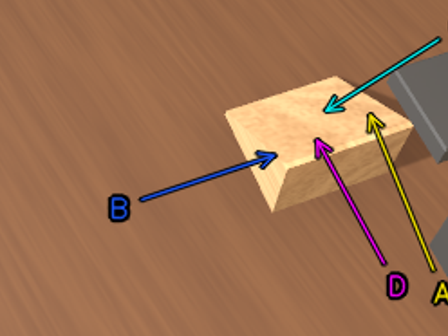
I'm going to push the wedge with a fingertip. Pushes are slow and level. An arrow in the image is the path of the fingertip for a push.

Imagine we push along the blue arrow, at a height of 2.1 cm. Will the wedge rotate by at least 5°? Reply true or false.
false
